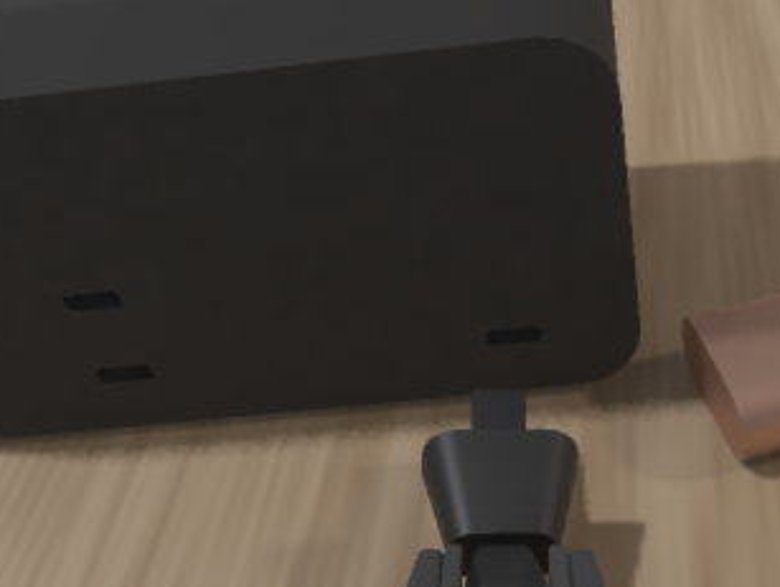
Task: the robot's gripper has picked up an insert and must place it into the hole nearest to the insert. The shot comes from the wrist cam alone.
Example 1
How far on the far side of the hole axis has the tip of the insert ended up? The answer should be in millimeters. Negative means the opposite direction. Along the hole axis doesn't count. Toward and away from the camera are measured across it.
0.4
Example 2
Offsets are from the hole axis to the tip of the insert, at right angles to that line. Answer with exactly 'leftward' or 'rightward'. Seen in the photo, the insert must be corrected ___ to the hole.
rightward
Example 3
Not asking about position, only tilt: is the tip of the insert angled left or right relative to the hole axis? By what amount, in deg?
left, 1.7°
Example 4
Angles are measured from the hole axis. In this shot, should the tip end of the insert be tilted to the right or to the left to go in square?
It should be tilted to the right.
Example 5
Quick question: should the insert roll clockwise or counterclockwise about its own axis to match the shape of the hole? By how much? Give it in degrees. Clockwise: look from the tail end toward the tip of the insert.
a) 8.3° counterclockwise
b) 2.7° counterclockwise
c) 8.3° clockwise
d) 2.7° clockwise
a
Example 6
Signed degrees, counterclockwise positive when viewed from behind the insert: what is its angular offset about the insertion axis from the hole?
-8.3
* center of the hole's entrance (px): (514, 337)
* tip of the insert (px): (497, 394)
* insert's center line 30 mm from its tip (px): (503, 567)
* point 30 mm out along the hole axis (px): (515, 491)
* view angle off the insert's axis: 44.3°
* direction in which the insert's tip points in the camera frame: [-0.03, -0.59, 0.80]
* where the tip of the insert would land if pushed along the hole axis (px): (498, 339)
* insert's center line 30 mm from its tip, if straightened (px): (496, 567)
